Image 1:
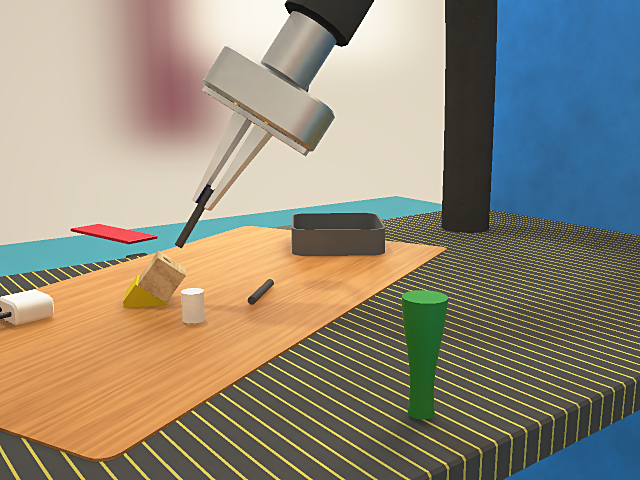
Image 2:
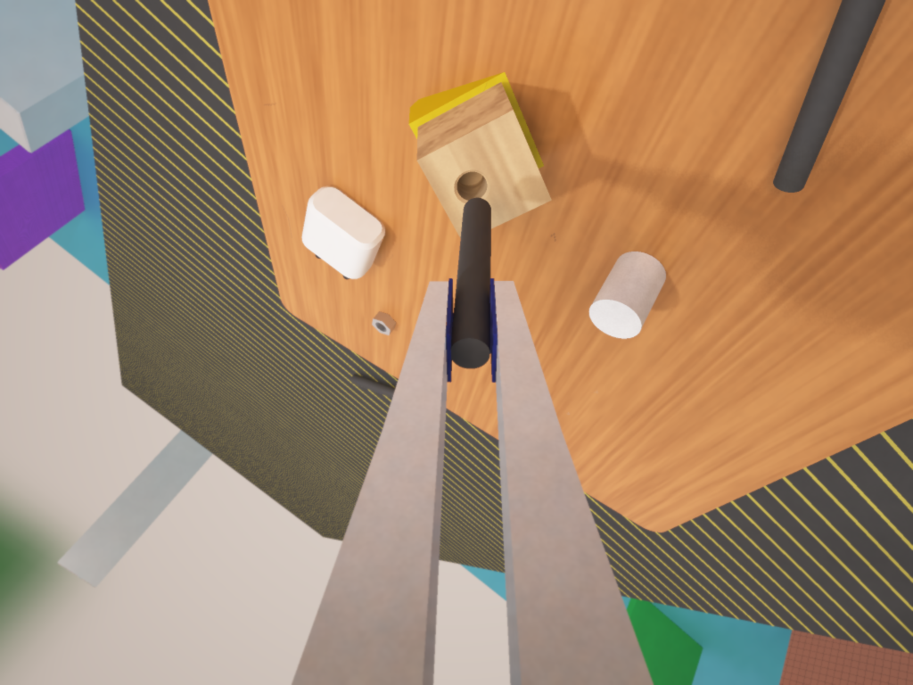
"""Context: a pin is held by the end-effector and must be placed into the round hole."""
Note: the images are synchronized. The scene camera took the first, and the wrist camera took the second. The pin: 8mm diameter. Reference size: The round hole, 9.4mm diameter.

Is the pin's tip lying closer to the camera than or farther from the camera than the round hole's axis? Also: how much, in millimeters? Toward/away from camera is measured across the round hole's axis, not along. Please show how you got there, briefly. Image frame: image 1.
Image 1: leading end at (178, 246), round hole at (167, 260)
Image 2: leading end at (477, 210), round hole at (472, 187)
Let g be the gap along the axis, d the offset away from image 1's camera, and s the offset to the right in image 1
s ≈ 0.3 mm
In image 1 it looks 16.4 mm out along the axis: 0.98 g + 0.2 d = 16.4
In image 2 it looks 6.5 mm out along the axis: 0.39 g - 0.91 d - 0.15 s = 6.5
Solving: g = 16.7 mm, d = 0.0 mm
Answer: 0.0 mm
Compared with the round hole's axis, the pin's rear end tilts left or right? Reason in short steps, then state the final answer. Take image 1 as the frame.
Leading end at (178, 246)
50 mm back along its center line: (204, 200)
If it were straight, that would be at (209, 203)
The difference has a component of 5.4 px left
At about 1.08 px/mm, that's 5.4 / 1.08 = 5.0 mm
Its rear end leans asin(5.0 / 50) = 6° that way, so its leading end points right
Answer: left
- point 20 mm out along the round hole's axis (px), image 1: (180, 243)
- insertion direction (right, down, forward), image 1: [-0.59, 0.80, 0.05]
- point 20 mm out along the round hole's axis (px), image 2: (477, 216)
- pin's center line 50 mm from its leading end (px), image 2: (471, 316)
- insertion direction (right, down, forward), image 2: [-0.05, -0.61, 0.79]
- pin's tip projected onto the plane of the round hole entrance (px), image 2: (473, 187)
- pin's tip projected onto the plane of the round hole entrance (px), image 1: (168, 260)
